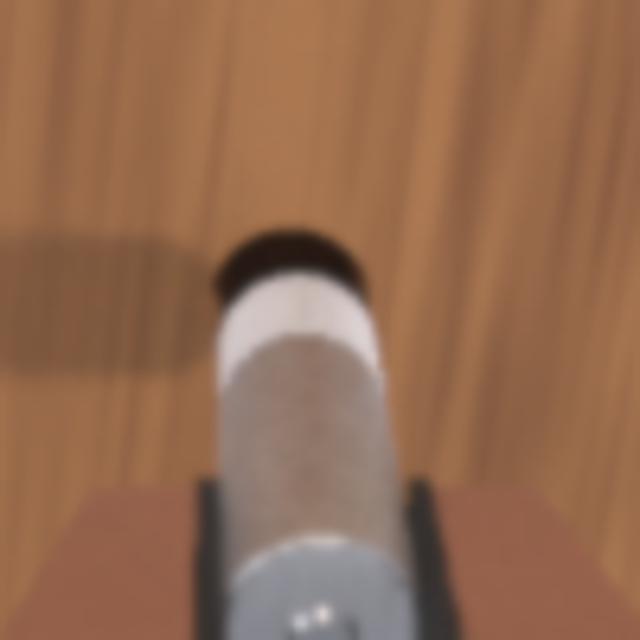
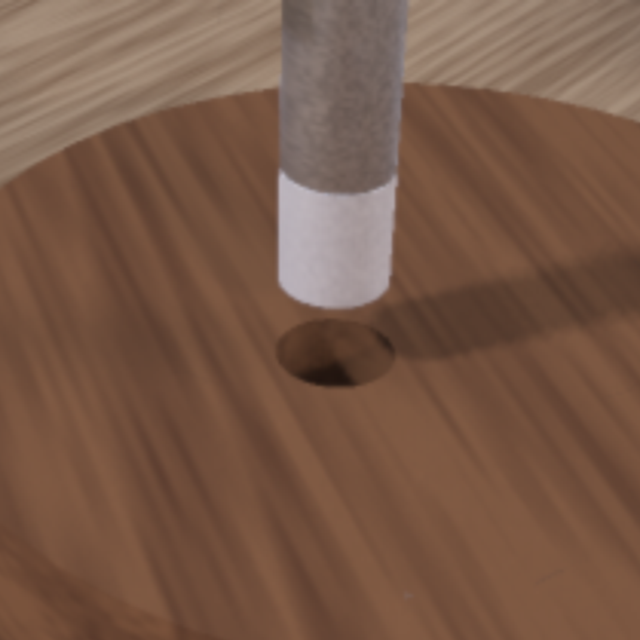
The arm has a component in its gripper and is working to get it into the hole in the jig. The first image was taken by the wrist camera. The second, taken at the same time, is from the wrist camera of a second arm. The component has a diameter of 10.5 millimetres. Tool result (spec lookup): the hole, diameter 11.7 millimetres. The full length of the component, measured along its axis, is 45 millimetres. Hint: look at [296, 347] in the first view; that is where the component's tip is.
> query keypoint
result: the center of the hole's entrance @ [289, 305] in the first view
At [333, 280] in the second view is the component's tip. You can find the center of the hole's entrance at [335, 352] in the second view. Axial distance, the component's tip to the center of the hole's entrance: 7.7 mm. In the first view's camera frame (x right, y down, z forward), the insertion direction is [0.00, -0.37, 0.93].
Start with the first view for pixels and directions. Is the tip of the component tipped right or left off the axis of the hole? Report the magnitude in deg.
0°
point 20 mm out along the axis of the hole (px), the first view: [298, 404]
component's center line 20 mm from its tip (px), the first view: [306, 457]
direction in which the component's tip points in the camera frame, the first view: [0.00, -0.37, 0.93]
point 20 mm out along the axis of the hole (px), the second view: [343, 161]
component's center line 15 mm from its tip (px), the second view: [339, 130]
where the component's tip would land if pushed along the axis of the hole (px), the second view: [330, 350]
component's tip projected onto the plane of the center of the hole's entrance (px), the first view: [293, 311]
